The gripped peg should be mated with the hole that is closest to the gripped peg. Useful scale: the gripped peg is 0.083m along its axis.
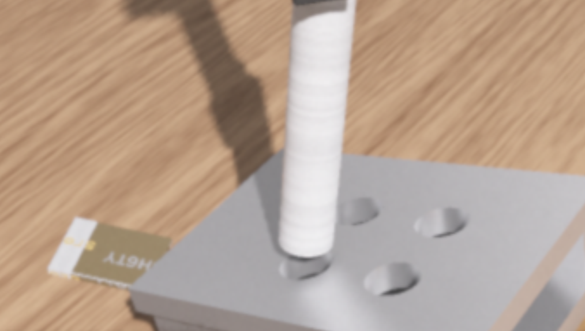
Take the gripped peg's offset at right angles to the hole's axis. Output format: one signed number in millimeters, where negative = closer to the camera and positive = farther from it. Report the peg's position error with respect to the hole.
3.5
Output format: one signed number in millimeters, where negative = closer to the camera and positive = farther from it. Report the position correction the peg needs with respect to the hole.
-3.5
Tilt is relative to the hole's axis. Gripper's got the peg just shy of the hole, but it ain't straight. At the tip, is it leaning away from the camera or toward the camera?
Away
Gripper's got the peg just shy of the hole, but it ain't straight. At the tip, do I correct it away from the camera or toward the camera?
Toward
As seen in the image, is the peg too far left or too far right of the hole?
Too far right
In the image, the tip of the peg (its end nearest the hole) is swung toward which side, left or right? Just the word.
left
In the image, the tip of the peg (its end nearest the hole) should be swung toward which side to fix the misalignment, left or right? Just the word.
right
